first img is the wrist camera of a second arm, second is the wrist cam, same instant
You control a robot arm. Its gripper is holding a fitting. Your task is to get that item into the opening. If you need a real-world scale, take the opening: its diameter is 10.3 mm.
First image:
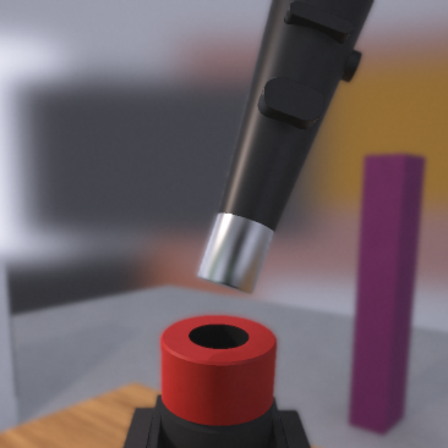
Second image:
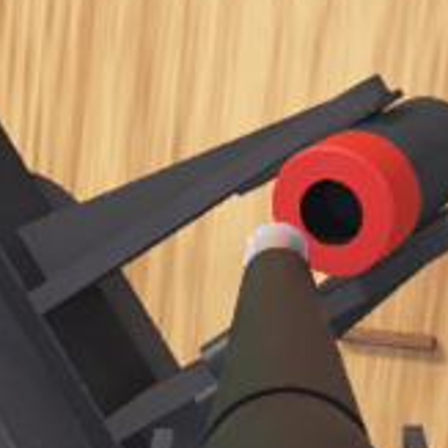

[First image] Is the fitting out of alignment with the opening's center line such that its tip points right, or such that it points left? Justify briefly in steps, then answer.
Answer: Tip at (224, 286)
30 mm back along its center line: (286, 103)
If it were straight, that would be at (231, 74)
The difference has a component of 61.0 px right
At about 6.94 px/mm, that's 61.0 / 6.94 = 8.8 mm
Its rear end leans asin(8.8 / 30) = 17° that way, so its tip points left
Answer: left

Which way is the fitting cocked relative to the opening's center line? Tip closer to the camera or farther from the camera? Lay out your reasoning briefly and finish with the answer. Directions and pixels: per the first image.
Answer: If it were straight, the fitting would be seen about 71° from end-on
It's seen about 92° from end-on
Its rear end leans 92 - 71 = 21° farther from the camera, so its tip points closer to the camera
Answer: closer

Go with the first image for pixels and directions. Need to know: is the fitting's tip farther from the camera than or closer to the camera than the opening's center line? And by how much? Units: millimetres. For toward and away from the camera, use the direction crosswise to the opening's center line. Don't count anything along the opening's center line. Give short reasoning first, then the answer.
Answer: The first image: tip at (224, 286), opening at (218, 335)
The second image: tip at (276, 251), opening at (330, 212)
Let g be the gap along the axis, d the offset away from the first image's camera, and s the offset to the right in the first image
s ≈ 0.7 mm
In the first image it looks 7.7 mm out along the axis: 0.91 g + 0.42 d = 7.7
In the second image it looks 9.4 mm out along the axis: 0.47 g - 0.88 d + 0.06 s = 9.4
Solving: g = 10.7 mm, d = -4.9 mm
Answer: closer, 4.9 mm

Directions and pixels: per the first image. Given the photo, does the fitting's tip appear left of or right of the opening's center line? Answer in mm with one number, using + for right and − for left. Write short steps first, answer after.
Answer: Tip at (224, 286), opening at (218, 335)
Gap along the axis ≈ 10.7 mm
Pushed straight in, it lands at (222, 348)
Its miss has a component of 4.1 px right
Scale that way ≈ 6.04 px/mm
Offset = 4.1 / 6.04 = 0.7 mm
Answer: 0.7
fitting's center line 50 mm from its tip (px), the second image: (285, 437)
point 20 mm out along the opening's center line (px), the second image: (270, 252)
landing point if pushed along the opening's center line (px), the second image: (307, 231)

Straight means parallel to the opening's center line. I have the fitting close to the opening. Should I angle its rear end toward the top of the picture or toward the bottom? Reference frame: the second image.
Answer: Top

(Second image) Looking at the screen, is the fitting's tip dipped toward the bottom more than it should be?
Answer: No

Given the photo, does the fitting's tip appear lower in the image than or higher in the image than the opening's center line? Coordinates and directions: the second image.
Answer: lower

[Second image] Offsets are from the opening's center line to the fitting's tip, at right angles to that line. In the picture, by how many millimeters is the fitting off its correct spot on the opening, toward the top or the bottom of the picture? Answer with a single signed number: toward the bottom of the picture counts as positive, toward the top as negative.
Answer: +3.3 mm
